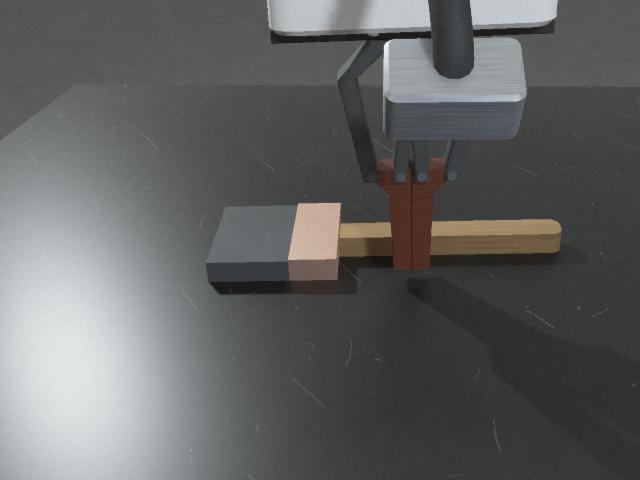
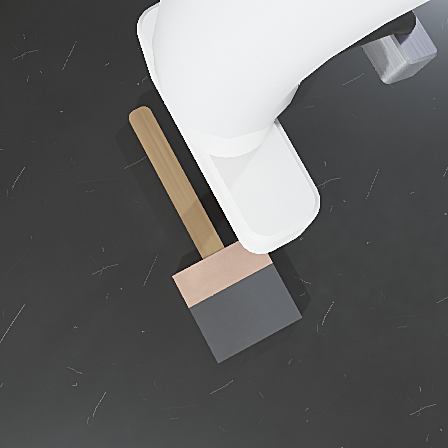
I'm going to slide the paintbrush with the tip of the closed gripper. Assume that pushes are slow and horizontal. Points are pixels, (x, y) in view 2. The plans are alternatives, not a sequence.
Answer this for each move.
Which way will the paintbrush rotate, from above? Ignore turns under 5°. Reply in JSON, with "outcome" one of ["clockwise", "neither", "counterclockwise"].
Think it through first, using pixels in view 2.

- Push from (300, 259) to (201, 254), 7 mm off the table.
Center of mass: (215, 256)
Looking along the push, its line passes 1 mm right of the center of mass.
That leaves almost no lever to turn it.
Answer: {"outcome": "neither"}

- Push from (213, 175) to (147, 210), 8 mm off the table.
Center of mass: (215, 256)
Looking along the push, its line passes 54 mm right of the center of mass.
Pushing on the right turns it counterclockwise.
Answer: {"outcome": "counterclockwise"}

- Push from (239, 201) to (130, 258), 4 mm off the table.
Center of mass: (215, 256)
Looking along the push, its line passes 29 mm right of the center of mass.
Pushing on the right turns it counterclockwise.
Answer: {"outcome": "counterclockwise"}

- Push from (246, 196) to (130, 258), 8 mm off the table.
Center of mass: (215, 256)
Looking along the push, its line passes 29 mm right of the center of mass.
Pushing on the right turns it counterclockwise.
Answer: {"outcome": "counterclockwise"}

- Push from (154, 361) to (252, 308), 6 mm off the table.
Center of mass: (215, 256)
Looking along the push, its line passes 47 mm right of the center of mass.
Pushing on the right turns it counterclockwise.
Answer: {"outcome": "counterclockwise"}
